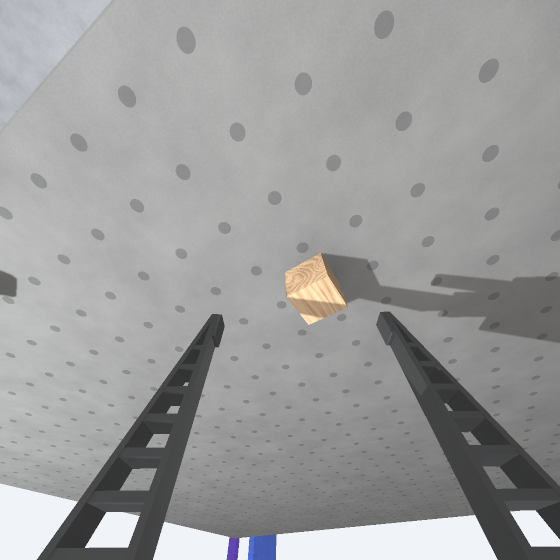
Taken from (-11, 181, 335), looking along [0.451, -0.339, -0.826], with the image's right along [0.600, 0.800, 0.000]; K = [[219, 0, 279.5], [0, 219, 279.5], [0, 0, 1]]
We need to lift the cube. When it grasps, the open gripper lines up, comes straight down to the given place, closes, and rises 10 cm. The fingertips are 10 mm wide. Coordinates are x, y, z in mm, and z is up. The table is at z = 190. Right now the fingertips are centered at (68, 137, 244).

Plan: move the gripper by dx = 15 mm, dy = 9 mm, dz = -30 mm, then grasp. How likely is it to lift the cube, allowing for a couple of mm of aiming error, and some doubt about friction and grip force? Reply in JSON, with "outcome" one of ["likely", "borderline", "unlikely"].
{"outcome": "likely"}

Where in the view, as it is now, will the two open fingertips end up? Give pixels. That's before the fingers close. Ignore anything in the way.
(256, 296) and (382, 294)
